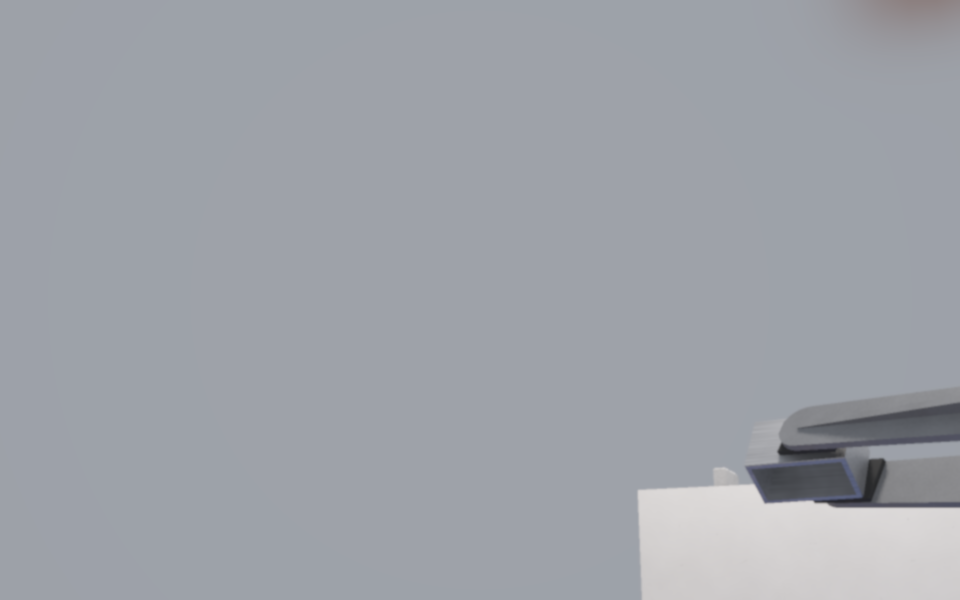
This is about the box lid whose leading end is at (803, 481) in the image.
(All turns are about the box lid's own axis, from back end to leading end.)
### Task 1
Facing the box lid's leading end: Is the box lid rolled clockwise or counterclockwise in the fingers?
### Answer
clockwise
